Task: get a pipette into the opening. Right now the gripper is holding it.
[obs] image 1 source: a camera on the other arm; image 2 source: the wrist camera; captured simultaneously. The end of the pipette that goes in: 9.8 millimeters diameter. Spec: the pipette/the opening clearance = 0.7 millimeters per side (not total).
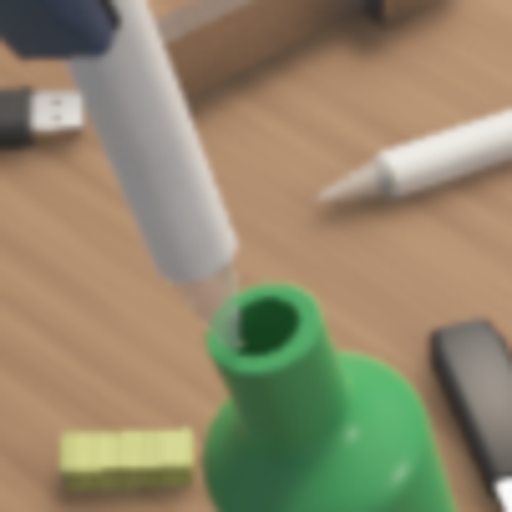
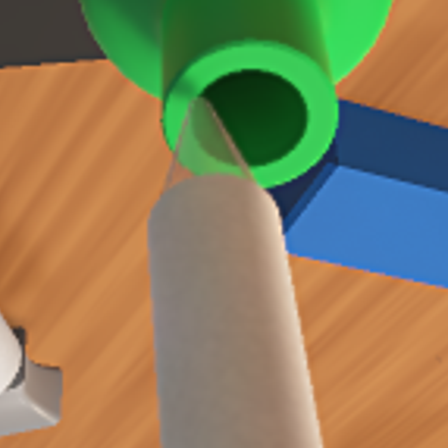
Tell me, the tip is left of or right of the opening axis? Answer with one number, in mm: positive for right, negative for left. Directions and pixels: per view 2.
-5
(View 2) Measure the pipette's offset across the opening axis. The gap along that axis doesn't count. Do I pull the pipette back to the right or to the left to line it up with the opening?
right
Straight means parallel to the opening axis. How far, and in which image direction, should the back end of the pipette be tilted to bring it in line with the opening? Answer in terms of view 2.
3° to the left
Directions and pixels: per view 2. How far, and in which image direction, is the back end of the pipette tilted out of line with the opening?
3° to the right
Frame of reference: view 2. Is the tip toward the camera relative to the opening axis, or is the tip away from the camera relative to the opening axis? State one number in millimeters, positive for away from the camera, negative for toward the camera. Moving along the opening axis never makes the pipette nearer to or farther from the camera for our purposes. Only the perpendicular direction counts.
-3
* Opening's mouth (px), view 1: [262, 326]
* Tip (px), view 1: [232, 345]
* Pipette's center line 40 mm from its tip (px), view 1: [143, 128]
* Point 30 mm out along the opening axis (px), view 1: [198, 177]
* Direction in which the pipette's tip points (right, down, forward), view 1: [0.24, 0.63, 0.74]
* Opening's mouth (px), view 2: [249, 119]
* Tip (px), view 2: [198, 105]
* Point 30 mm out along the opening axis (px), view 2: [267, 328]
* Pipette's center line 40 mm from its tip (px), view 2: [236, 412]
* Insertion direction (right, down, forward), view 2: [-0.06, -0.61, 0.79]
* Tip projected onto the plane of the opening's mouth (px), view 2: [198, 96]
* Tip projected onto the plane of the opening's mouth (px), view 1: [236, 353]
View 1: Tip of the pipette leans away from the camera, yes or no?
No
